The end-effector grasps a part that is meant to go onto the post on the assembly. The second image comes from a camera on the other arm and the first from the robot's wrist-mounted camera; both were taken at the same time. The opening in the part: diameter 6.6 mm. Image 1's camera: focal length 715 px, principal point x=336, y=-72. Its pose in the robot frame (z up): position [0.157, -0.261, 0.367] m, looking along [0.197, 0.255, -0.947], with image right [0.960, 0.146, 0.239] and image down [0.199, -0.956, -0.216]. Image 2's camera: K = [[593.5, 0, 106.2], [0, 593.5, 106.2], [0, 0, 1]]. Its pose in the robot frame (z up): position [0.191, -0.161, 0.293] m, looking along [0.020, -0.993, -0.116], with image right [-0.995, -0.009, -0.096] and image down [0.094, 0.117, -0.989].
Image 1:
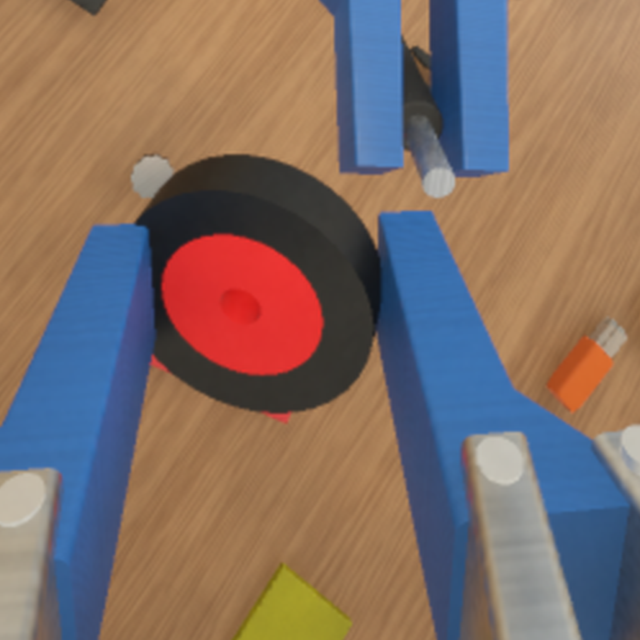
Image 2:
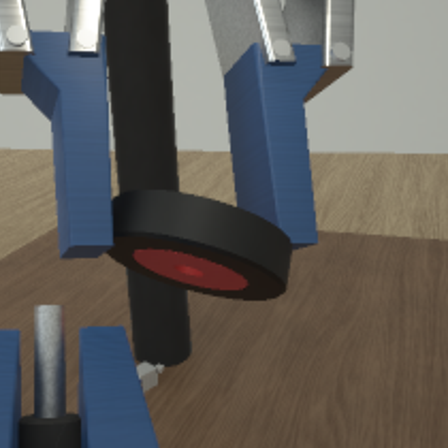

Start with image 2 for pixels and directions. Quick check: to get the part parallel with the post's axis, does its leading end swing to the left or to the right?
Right

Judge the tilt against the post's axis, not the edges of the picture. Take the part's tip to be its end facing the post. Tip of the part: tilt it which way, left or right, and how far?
18° to the right

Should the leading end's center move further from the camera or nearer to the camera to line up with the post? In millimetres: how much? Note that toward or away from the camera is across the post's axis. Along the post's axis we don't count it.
Nearer, 15 mm

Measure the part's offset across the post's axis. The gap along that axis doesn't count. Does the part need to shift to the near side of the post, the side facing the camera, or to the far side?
near

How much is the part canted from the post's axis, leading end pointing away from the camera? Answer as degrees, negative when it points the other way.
-7

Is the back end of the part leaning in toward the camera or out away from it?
away

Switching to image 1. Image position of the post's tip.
x=439, y=182

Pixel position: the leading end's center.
x=261, y=260

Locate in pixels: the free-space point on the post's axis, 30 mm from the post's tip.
x=491, y=312

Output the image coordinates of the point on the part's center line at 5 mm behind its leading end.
x=251, y=283

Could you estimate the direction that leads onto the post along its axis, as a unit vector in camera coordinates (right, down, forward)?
[-0.10, -0.24, 0.97]

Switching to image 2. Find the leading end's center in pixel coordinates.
x=188, y=270

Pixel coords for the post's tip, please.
x=49, y=305

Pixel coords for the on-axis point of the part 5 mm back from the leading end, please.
x=193, y=248

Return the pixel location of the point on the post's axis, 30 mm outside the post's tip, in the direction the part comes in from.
x=50, y=155

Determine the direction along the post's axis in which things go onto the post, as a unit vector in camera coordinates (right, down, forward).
[0.03, 0.94, -0.35]

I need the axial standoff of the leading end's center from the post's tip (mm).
7 mm

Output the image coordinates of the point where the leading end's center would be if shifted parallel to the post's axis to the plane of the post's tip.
x=191, y=303

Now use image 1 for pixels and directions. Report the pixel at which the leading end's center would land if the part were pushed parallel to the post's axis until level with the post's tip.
x=261, y=233

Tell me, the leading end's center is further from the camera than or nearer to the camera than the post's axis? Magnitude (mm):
Further, 3 mm

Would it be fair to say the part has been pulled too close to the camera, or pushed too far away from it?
pushed
